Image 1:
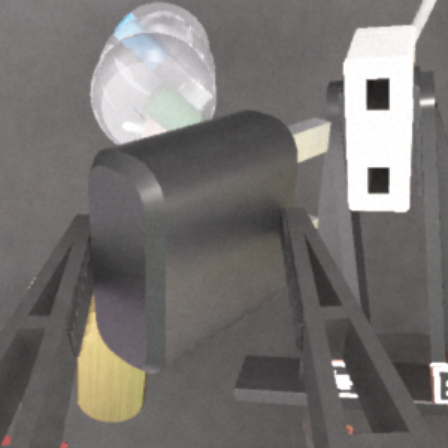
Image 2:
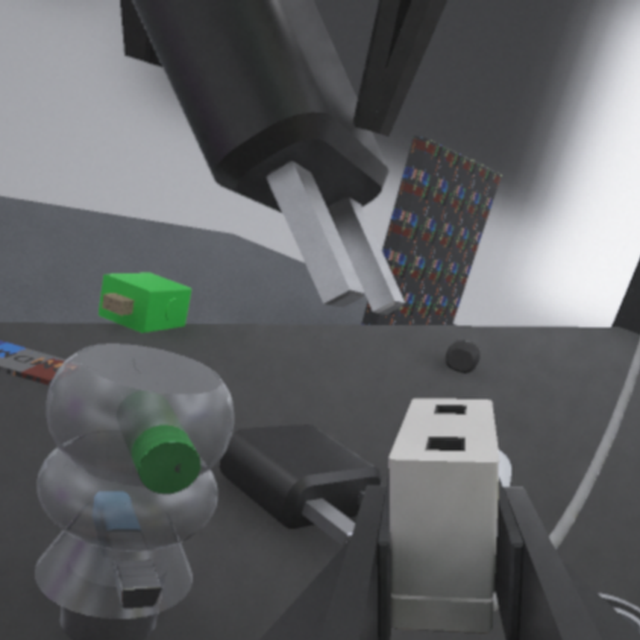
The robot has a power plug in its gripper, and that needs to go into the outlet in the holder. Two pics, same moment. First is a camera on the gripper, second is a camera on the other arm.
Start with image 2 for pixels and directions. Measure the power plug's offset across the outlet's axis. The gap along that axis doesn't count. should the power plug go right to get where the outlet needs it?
yes
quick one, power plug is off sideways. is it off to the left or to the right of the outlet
to the left
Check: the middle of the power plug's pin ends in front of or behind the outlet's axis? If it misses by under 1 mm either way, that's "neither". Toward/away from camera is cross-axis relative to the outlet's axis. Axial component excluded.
neither
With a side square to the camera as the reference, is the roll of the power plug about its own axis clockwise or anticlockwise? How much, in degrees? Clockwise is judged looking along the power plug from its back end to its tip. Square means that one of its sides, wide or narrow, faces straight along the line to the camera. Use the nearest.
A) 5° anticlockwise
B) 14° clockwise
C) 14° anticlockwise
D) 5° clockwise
B
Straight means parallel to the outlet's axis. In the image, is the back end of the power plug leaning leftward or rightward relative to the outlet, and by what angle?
Leftward, 24°
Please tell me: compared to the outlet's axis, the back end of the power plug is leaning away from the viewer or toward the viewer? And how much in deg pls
Away, 14°
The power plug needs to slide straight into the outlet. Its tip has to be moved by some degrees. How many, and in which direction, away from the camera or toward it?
14 degrees, away from the camera.
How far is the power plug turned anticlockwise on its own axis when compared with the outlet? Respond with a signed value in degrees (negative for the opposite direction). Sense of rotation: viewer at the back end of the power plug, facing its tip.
-7
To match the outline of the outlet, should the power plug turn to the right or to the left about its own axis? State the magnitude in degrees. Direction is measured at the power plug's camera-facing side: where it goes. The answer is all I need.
Right, 7°
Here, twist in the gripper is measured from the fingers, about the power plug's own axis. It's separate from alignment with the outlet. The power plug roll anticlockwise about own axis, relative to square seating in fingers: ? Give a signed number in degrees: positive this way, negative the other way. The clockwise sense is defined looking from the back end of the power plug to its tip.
-6
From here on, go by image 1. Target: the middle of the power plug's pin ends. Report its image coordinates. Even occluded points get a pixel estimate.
[316, 182]
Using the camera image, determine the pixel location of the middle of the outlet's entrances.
[378, 139]
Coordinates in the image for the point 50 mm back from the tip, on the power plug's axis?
[139, 262]
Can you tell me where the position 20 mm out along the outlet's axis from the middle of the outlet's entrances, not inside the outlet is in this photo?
[371, 180]
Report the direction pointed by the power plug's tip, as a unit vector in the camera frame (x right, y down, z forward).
[0.68, -0.31, 0.67]
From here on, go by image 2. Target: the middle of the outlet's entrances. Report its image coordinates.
[448, 424]
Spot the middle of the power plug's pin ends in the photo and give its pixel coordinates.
[370, 306]
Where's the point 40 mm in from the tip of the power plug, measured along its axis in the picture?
[257, 53]
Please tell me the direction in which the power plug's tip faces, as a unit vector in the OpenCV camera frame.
[0.41, 0.91, 0.05]
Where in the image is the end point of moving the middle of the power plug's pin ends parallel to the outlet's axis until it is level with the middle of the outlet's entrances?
[372, 425]
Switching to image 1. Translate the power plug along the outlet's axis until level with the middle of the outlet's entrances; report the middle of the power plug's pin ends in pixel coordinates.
[327, 146]
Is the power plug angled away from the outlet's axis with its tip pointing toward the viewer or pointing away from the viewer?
Away
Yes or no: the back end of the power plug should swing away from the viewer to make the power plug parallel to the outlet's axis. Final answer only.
Yes
